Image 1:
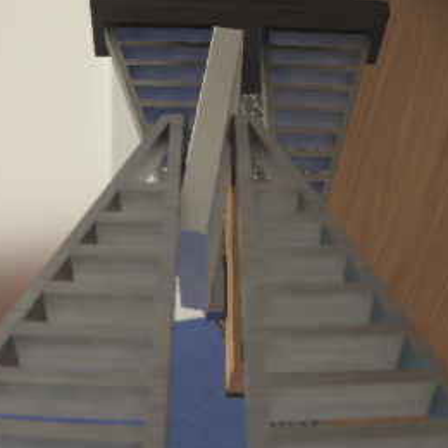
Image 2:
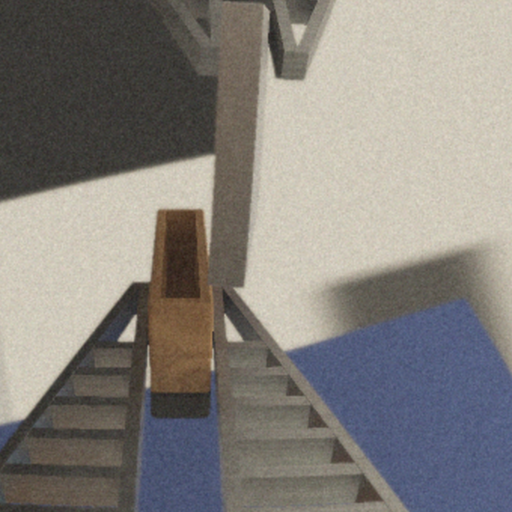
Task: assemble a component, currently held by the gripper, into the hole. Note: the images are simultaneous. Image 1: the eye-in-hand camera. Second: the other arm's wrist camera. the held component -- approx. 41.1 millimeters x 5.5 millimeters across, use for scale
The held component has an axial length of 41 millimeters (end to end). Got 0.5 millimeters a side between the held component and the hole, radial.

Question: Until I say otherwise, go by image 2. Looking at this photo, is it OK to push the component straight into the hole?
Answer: Not yet. Swing the component's tail end 2 degrees to the left and 3 degrees nearer to the camera, pivoting on its leading end. Roll it 9 degrees anticlockwise, as seen from its tail end. Shift the component 10 mm to the left and 9 mm further from the camera. Then push it straight in.

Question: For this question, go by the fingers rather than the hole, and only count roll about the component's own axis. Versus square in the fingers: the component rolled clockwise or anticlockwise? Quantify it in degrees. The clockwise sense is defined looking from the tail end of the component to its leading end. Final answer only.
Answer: clockwise, 9 degrees
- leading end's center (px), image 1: [210, 220]
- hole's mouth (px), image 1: [254, 270]
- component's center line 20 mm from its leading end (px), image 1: [210, 177]
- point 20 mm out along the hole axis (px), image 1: [264, 228]
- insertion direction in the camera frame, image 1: [-0.03, 0.56, 0.83]
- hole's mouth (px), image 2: [180, 247]
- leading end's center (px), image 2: [236, 242]
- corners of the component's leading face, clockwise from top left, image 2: [231, 209], [257, 211], [244, 289], [207, 285]
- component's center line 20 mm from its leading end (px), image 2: [244, 130]
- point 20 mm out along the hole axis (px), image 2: [180, 146]
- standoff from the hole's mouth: 5 mm
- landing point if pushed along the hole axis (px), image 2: [235, 268]
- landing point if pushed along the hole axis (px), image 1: [209, 231]
